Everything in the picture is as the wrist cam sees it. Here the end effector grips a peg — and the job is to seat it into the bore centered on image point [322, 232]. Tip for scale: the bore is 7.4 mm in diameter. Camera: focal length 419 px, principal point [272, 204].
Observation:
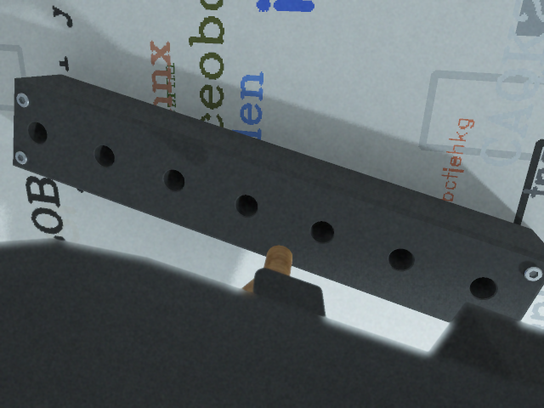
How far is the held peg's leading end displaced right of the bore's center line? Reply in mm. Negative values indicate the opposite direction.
-9.2
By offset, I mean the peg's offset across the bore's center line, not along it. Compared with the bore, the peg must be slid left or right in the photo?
Right
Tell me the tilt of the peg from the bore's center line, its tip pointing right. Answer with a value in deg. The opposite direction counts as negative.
-7
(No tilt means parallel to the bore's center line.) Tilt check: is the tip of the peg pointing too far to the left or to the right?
left
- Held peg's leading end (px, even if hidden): [279, 255]
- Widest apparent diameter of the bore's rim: 24 px
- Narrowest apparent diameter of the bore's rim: 21 px
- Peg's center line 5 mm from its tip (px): [278, 264]
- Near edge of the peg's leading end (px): [282, 247]
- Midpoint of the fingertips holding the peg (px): [272, 316]
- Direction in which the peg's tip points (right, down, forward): [0.11, -0.39, 0.92]
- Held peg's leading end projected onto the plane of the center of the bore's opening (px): [292, 227]
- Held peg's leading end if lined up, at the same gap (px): [313, 260]
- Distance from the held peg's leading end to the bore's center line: 9.4 mm
